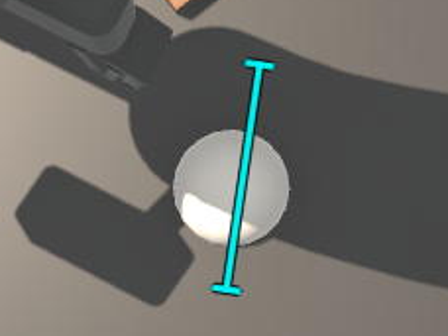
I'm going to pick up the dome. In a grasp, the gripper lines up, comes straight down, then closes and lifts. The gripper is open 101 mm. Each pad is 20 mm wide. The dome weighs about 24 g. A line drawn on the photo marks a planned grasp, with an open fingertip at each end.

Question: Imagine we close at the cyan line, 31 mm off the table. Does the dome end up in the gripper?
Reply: No
